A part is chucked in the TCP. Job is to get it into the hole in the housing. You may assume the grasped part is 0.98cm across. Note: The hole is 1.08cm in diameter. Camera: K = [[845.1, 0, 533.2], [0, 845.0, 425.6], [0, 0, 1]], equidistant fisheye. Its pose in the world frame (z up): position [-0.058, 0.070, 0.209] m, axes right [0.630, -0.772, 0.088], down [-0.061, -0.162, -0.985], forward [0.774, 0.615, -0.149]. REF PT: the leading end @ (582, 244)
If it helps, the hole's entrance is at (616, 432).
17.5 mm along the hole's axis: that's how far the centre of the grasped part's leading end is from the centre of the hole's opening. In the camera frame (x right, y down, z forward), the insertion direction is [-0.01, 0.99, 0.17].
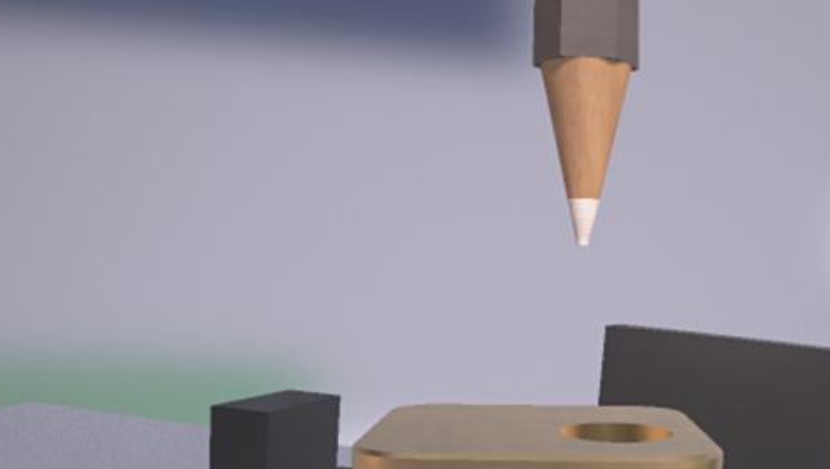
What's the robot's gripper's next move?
Shift the part 4 mm to the right and 1 mm further from the camera. Then slide it straight in.
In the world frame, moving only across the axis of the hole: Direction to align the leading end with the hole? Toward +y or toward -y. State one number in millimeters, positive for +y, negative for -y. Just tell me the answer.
-2
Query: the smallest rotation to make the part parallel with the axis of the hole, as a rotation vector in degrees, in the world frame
[-1, 1, 0]
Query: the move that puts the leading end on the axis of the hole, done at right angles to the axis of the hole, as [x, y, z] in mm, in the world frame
[3.0, -2.3, 0.3]
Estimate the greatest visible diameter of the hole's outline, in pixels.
113 px
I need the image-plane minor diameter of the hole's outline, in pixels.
20 px
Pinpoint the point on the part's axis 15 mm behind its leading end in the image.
(585, 85)
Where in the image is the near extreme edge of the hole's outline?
(617, 442)
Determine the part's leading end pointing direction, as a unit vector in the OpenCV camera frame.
[-0.02, 0.98, 0.20]
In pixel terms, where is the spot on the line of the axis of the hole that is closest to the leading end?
(621, 246)
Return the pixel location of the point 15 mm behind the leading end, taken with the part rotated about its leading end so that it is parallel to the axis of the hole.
(583, 85)
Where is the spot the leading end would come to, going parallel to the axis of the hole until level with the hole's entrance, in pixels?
(578, 433)
